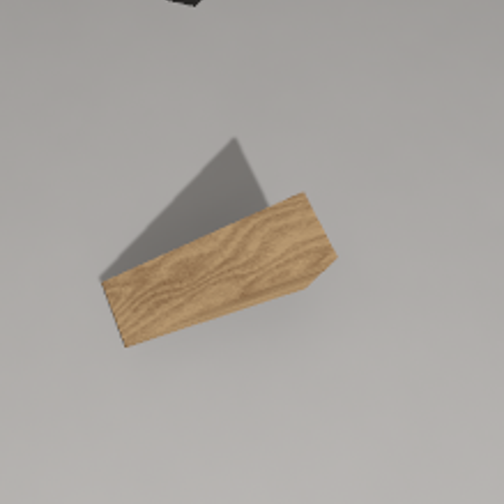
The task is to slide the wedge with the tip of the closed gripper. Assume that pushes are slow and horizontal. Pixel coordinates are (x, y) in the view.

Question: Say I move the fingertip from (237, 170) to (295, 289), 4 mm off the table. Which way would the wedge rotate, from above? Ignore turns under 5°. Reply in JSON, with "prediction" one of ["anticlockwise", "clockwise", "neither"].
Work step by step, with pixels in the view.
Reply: In the view, it goes mostly down.
The center of mass is at (235, 268). Projected to the push's height, it's at (230, 275).
The push's line passes right of the center of mass.
Pushing down, right of the center of mass, turns it clockwise.
Answer: {"prediction": "clockwise"}
